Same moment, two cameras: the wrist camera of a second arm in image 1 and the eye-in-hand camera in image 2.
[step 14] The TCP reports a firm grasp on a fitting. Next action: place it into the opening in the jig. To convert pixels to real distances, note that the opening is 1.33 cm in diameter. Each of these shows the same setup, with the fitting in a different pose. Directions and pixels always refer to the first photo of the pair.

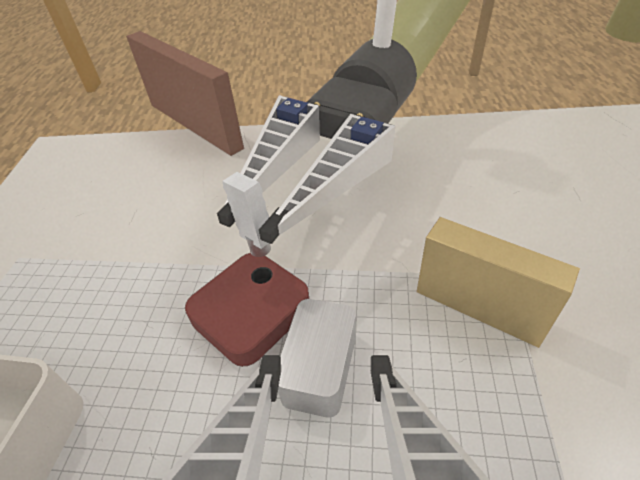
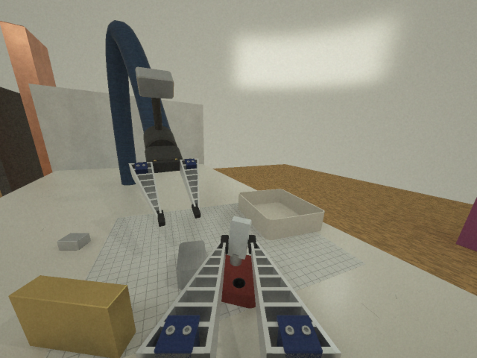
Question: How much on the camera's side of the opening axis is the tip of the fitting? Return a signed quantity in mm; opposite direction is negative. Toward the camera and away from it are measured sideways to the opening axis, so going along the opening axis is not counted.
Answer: 3

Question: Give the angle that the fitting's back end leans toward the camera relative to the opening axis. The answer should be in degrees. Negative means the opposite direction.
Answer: -4
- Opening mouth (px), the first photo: [261, 275]
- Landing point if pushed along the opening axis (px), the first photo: [267, 278]
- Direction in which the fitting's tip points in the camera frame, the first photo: [0.11, 0.73, 0.67]

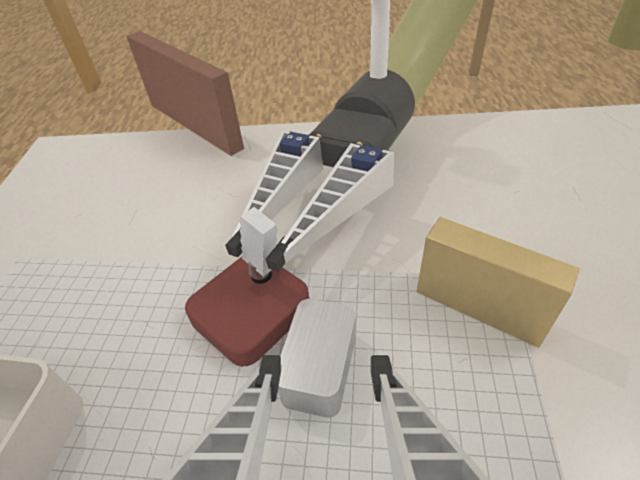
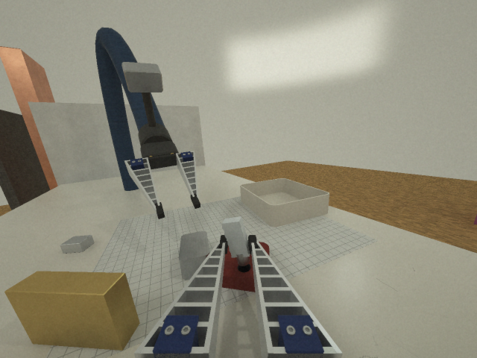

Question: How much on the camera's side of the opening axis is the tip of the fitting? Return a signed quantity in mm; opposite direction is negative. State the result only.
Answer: 1

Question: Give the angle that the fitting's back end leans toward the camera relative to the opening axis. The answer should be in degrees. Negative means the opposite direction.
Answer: 8
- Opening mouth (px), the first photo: [261, 275]
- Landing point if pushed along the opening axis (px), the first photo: [260, 277]
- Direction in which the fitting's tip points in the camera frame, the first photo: [-0.12, 0.62, 0.77]

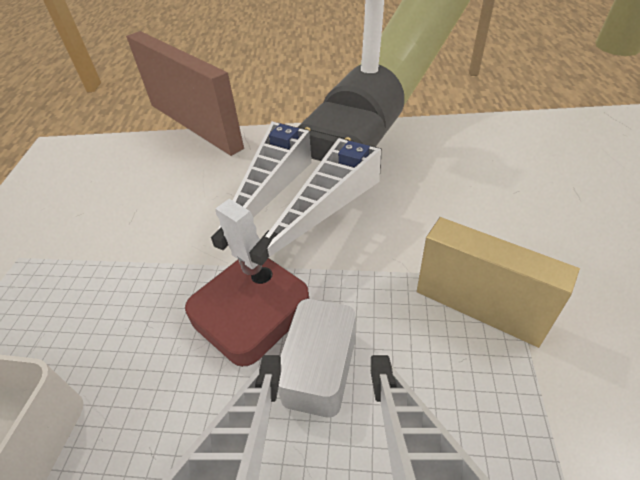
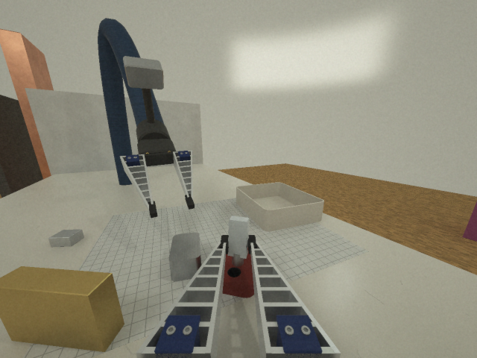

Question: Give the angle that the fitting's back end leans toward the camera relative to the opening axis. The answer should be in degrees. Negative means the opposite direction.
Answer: 0
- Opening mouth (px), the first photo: [261, 275]
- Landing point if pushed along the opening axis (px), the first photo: [254, 276]
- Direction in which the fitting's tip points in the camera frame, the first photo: [0.09, 0.68, 0.73]
